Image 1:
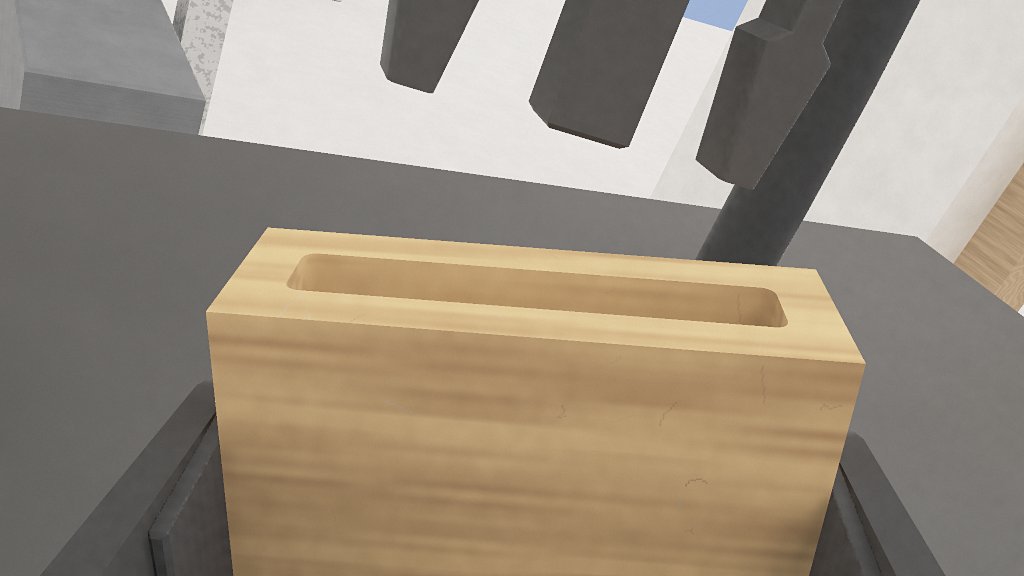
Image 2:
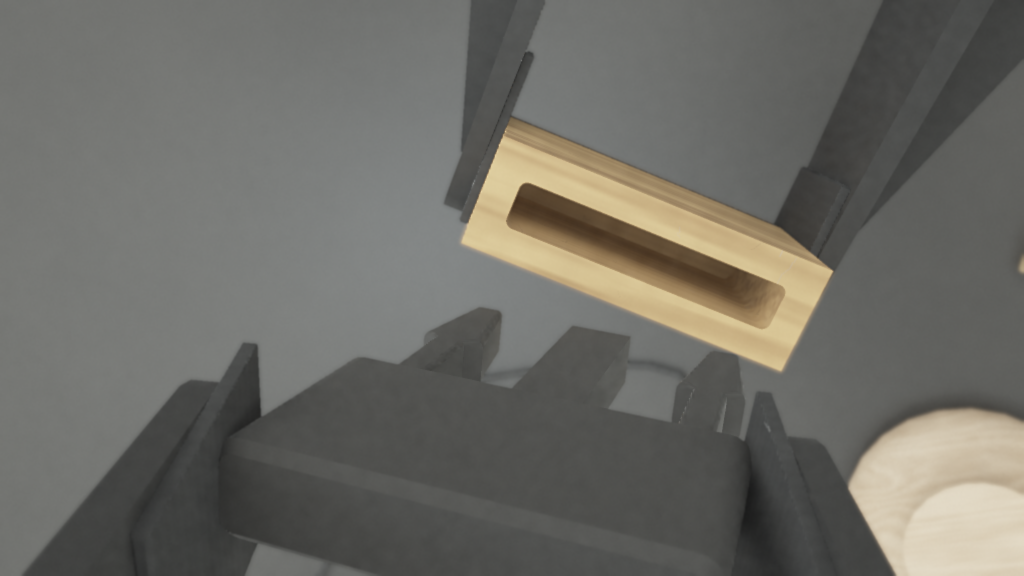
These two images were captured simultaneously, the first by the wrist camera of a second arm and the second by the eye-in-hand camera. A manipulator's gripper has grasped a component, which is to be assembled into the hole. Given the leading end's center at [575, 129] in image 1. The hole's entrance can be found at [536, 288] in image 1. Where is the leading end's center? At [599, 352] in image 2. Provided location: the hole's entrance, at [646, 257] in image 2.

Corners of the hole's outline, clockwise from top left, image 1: [304, 252], [774, 288], [791, 328], [282, 288]
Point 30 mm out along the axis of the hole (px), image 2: [680, 328]
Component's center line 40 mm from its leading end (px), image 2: [487, 494]
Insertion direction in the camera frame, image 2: [0.03, -0.26, 0.96]
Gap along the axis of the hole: 9 mm
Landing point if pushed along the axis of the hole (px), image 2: [595, 329]
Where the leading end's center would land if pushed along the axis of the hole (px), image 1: [566, 230]
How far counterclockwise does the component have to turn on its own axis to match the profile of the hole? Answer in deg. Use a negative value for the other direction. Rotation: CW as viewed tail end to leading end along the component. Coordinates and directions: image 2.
-17
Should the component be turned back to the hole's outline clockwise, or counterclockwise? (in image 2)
clockwise
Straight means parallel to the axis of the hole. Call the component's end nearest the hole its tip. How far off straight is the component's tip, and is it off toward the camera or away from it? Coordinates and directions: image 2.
7°, away from the camera
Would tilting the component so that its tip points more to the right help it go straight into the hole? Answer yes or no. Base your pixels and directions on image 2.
no
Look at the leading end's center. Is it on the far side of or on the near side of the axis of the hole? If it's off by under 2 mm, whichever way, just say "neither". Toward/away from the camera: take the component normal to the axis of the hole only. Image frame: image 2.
Far side
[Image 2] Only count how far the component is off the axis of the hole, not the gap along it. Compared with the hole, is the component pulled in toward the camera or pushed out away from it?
Pushed out
